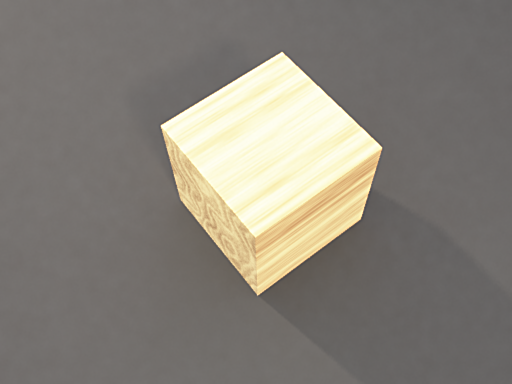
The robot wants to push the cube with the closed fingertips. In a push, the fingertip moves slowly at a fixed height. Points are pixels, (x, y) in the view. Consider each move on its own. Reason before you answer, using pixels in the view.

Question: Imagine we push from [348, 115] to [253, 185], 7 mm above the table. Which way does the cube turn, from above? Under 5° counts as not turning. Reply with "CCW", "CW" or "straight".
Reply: Center of mass: [269, 176]
Looking along the push, its line passes 10 mm right of the center of mass.
Pushing on the right turns it counterclockwise.
Answer: CCW

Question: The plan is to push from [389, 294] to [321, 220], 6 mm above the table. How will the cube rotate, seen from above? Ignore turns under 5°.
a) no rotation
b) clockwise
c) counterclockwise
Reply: Center of mass: [269, 176]
Looking along the push, its line passes 12 mm right of the center of mass.
Pushing on the right turns it counterclockwise.
Answer: c

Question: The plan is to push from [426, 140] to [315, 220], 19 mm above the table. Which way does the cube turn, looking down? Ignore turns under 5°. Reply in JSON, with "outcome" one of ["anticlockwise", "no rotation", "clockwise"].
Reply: Center of mass: [269, 176]
Looking along the push, its line passes 23 mm left of the center of mass.
Pushing on the left turns it clockwise.
Answer: {"outcome": "clockwise"}

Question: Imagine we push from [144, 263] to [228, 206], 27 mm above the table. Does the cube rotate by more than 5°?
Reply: Center of mass: [269, 176]
The line of the push goes through the center of mass.
That leaves almost no lever to turn it.
Answer: No

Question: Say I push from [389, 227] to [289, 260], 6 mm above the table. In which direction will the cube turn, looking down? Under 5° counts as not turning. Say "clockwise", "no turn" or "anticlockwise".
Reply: Center of mass: [269, 176]
Looking along the push, its line passes 28 mm left of the center of mass.
Pushing on the left turns it clockwise.
Answer: clockwise
